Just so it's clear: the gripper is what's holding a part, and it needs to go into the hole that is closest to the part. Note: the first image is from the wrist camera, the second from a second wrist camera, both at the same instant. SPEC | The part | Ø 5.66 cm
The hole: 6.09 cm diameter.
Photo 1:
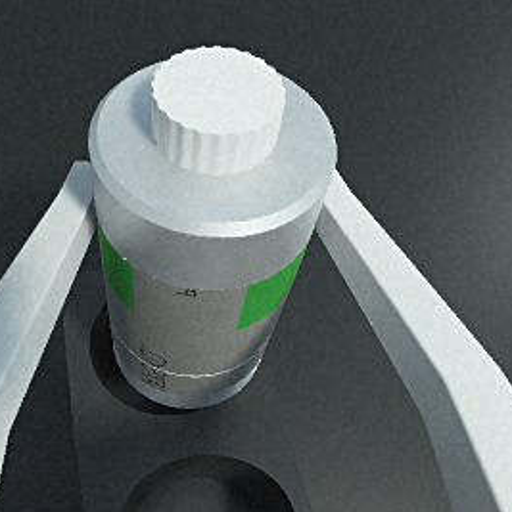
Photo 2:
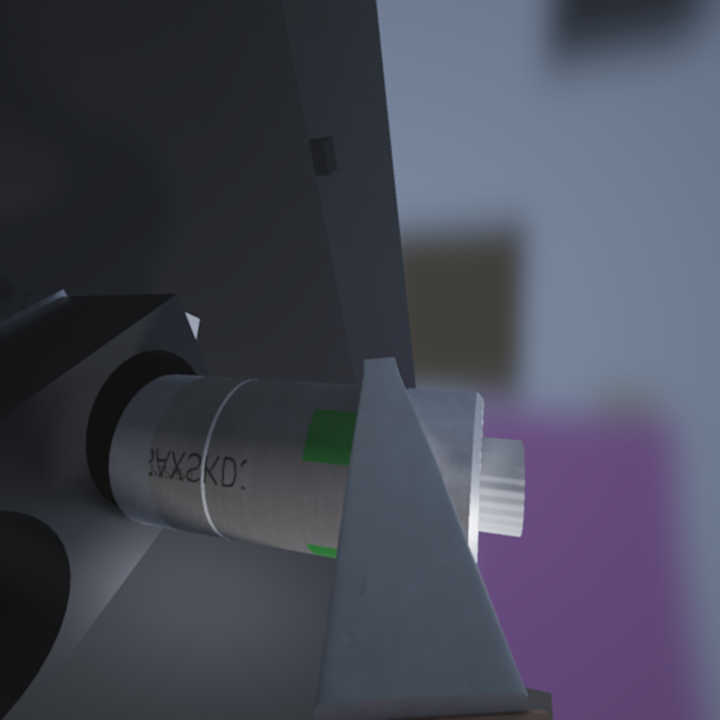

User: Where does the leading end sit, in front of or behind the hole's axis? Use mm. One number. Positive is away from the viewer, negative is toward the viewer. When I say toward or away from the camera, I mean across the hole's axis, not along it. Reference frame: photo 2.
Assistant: 4.1
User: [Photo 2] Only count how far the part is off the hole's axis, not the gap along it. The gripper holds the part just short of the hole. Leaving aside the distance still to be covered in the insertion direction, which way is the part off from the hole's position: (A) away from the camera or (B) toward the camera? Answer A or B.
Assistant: A
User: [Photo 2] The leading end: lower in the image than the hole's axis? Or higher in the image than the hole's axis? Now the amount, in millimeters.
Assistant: lower, 6.6 mm
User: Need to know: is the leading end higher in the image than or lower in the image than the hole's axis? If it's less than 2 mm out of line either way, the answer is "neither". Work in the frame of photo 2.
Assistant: lower
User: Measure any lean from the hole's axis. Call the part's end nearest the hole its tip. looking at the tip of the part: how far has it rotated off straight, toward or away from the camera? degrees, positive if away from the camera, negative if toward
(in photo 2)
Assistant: -1.6°
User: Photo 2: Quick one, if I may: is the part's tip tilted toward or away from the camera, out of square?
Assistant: Toward
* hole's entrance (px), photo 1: (167, 342)
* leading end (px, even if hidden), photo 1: (187, 342)
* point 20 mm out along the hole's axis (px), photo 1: (167, 322)
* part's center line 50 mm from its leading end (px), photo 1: (196, 279)
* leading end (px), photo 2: (165, 446)
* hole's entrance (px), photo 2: (156, 428)
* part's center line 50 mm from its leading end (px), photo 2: (281, 460)
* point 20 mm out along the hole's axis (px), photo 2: (200, 432)
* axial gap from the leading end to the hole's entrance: 2.1 mm
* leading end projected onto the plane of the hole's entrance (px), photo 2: (160, 446)
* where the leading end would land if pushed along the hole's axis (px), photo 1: (187, 344)
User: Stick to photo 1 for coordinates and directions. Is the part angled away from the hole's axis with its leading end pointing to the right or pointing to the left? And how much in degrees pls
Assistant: left, 1.3 degrees
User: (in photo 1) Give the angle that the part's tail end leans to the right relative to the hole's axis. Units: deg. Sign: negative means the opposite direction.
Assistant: 1.3
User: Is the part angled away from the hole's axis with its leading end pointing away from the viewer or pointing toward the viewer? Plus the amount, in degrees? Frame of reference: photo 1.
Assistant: toward, 1.1 degrees
